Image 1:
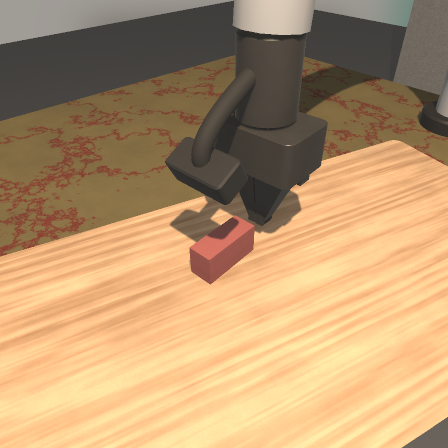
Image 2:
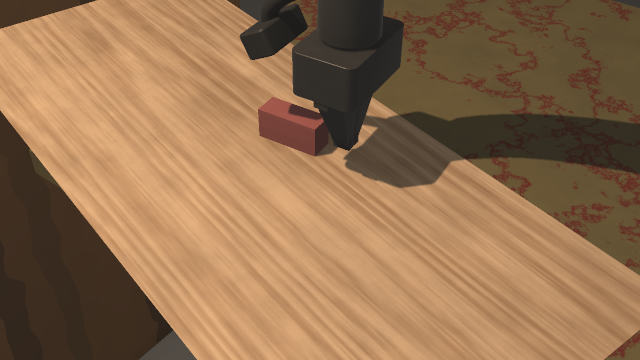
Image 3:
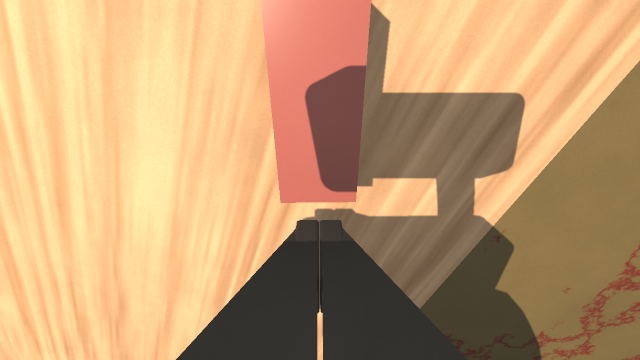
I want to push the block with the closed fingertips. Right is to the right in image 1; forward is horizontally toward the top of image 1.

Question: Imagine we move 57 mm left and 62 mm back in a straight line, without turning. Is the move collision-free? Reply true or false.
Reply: false
